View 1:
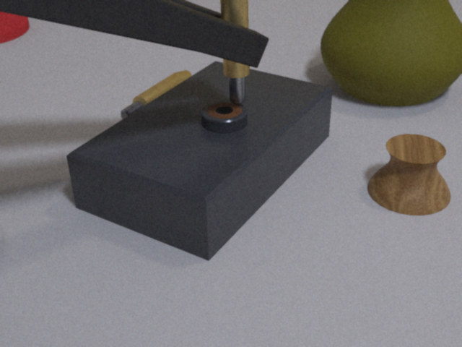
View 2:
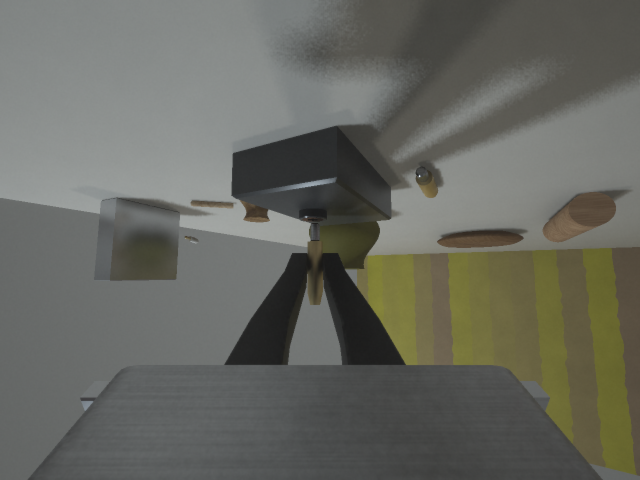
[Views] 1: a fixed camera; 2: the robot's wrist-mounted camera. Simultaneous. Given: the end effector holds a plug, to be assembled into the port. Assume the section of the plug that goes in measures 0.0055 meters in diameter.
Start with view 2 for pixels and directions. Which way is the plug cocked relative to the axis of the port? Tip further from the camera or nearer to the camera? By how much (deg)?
1° further
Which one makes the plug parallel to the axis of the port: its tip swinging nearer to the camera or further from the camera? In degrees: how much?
1° nearer
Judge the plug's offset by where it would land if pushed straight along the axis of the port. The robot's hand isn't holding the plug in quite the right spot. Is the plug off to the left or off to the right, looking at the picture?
It's off to the right.
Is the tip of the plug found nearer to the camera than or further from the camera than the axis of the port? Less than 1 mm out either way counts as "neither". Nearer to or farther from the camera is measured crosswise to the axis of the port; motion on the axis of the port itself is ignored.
further
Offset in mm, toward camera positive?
-6 mm
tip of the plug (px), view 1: (237, 101)
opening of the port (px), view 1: (224, 110)
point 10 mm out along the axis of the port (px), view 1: (223, 83)
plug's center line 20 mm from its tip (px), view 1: (235, 47)
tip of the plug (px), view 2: (315, 223)
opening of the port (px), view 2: (312, 219)
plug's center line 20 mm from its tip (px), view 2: (315, 257)
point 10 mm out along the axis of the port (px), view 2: (312, 237)
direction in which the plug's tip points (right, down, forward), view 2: [0.00, -0.99, 0.13]
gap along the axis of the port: 1 mm
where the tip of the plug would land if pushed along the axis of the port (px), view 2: (315, 221)
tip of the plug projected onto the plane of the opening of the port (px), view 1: (237, 104)
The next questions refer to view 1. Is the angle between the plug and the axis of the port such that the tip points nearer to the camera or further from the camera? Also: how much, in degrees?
1° further
